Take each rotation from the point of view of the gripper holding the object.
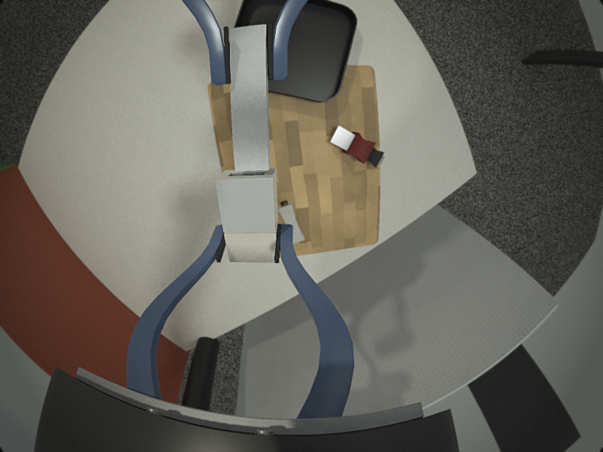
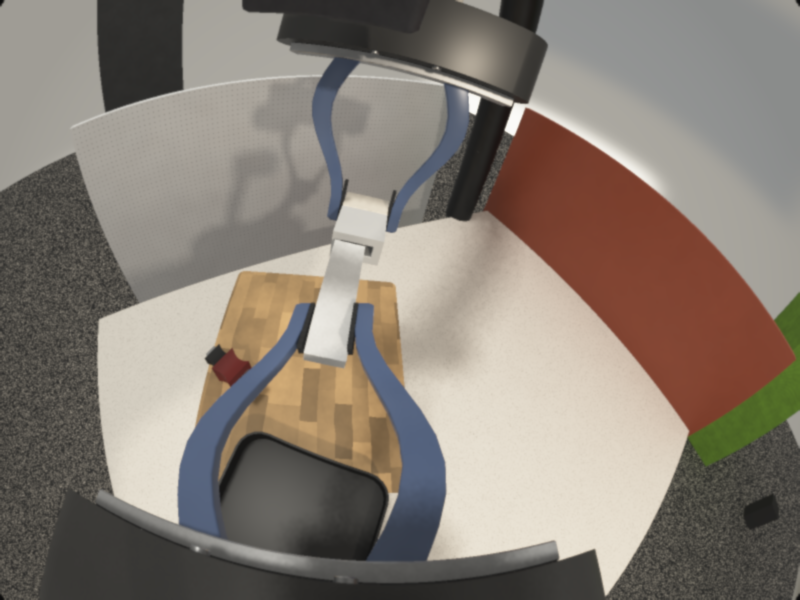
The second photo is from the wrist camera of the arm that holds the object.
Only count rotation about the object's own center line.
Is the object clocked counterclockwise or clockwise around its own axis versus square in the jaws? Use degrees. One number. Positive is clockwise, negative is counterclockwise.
16
